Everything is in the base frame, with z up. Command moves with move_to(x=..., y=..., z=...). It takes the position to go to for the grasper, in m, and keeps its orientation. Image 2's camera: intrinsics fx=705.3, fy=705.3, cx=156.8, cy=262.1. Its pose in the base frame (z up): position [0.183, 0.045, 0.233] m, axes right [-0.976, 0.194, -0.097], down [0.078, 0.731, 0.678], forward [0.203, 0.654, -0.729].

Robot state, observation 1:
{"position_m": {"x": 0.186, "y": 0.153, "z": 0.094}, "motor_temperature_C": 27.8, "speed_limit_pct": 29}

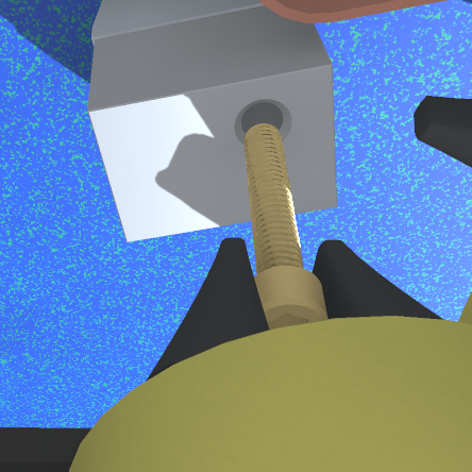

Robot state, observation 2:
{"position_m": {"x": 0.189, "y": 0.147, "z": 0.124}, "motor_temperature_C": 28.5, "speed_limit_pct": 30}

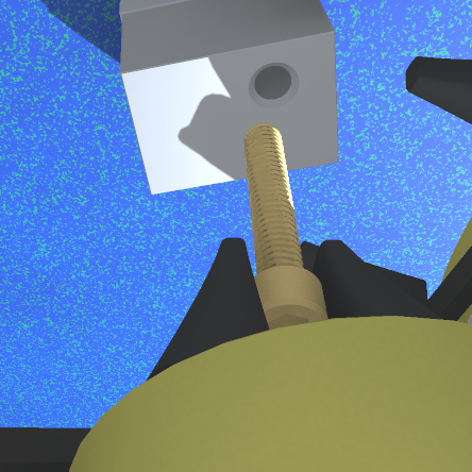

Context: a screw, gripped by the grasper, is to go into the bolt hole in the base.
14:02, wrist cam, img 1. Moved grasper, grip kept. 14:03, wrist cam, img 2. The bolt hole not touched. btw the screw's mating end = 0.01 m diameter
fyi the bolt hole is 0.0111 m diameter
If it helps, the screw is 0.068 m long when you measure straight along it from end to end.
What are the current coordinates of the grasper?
{"x": 0.189, "y": 0.147, "z": 0.124}

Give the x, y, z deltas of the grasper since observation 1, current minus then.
{"x": 0.003, "y": -0.006, "z": 0.030}

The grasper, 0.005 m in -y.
move_to(x=0.189, y=0.142, z=0.124)
